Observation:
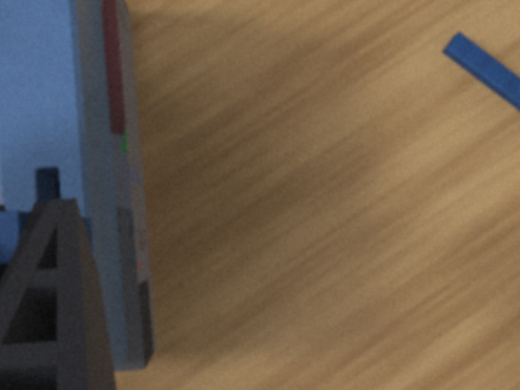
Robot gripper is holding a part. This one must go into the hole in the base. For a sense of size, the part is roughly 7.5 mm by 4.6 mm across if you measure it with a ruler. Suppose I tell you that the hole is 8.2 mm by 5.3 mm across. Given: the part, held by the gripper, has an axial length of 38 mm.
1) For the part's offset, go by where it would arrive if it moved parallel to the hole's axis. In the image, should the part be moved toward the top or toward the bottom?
Top
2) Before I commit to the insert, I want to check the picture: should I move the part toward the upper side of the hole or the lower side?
Move it toward the upper side in the picture.
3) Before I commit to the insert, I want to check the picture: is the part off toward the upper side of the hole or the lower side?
It's off toward the lower side in the picture.
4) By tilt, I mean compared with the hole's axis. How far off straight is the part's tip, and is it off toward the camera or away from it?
2°, toward the camera
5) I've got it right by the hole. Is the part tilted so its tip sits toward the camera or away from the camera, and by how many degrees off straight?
Tip toward the camera, 2°
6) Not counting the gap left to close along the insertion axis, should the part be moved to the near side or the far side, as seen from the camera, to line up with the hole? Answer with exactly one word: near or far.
far
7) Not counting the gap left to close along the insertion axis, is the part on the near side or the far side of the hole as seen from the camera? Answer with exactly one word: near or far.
near
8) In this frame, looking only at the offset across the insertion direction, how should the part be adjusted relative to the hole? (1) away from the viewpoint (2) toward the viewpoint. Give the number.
1
